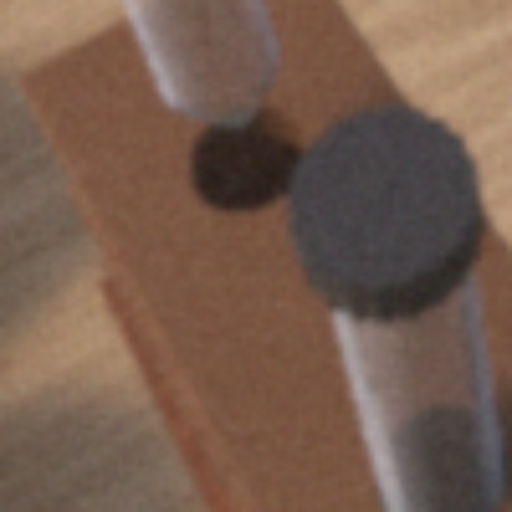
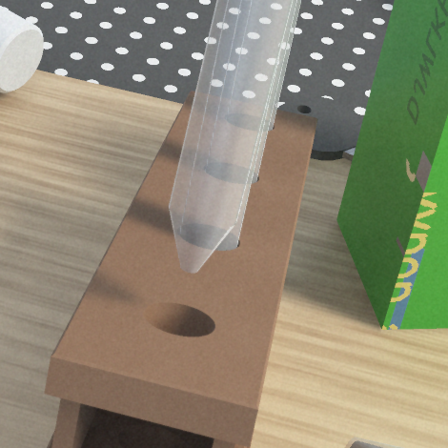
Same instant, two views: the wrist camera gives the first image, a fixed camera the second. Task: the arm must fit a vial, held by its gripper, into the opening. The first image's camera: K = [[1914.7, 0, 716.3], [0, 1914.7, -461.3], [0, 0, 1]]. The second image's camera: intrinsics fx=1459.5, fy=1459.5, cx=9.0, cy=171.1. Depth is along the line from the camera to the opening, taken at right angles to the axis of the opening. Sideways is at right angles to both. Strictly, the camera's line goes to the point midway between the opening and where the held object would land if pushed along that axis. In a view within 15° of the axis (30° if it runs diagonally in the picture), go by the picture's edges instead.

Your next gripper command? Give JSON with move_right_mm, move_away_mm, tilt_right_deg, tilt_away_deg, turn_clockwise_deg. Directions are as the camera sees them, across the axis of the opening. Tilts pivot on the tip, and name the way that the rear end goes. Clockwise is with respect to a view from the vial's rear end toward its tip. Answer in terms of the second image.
{"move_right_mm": 0.1, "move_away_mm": -0.3, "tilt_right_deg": -2, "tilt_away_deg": 0, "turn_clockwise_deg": 0}
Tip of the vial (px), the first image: (237, 116)
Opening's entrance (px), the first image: (247, 158)
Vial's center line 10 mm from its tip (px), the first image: (217, 61)
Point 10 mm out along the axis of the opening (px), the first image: (231, 105)
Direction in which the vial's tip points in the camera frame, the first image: [0.00, 0.70, 0.71]
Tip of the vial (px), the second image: (189, 269)
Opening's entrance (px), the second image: (179, 319)
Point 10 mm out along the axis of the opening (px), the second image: (191, 260)
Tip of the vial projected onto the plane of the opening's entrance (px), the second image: (178, 318)
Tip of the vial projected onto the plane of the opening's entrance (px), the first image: (250, 159)
